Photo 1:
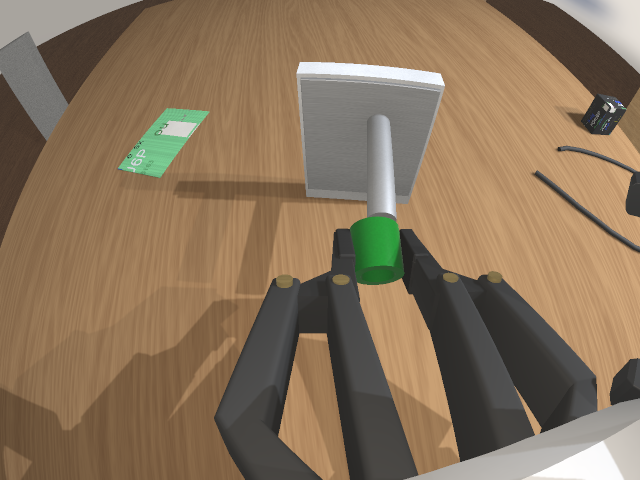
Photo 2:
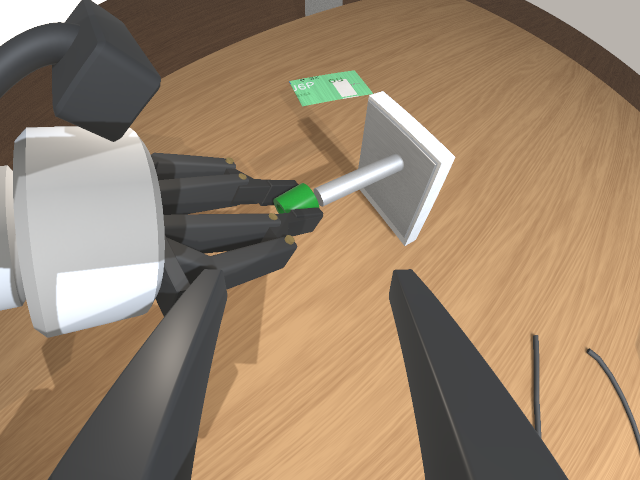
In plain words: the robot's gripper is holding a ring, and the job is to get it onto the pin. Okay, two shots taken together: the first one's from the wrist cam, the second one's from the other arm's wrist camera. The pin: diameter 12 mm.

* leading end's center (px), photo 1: [374, 229]
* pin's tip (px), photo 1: [381, 221]
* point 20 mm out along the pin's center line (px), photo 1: [381, 266]
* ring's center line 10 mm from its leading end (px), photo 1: [376, 252]
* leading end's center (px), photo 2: [310, 196]
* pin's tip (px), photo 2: [318, 197]
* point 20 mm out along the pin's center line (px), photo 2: [288, 211]
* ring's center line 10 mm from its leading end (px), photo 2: [296, 205]
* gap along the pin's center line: 3.9 mm
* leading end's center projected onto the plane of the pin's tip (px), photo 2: [315, 194]
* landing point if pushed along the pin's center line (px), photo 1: [374, 220]
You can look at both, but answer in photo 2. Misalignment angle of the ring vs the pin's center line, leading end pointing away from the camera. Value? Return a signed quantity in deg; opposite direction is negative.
+1
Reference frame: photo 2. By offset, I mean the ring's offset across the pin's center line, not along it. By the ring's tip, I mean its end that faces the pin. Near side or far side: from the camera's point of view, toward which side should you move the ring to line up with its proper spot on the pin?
Near side
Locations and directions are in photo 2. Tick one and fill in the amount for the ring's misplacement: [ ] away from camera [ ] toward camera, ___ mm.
Away from camera, 1.9 mm
